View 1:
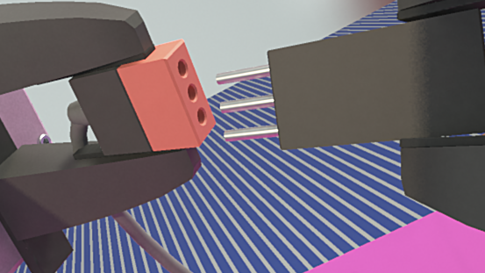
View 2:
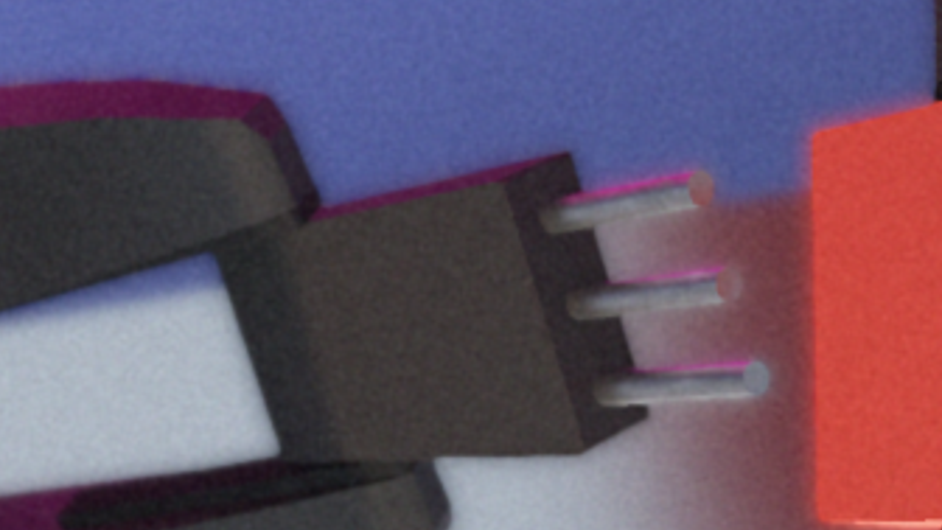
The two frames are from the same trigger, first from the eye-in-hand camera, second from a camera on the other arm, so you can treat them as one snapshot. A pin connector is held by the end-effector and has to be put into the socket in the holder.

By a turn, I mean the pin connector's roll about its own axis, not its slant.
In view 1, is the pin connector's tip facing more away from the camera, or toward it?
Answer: away
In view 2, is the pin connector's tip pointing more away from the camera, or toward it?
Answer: toward
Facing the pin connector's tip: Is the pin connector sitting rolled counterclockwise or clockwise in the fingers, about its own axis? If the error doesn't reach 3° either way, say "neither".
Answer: clockwise
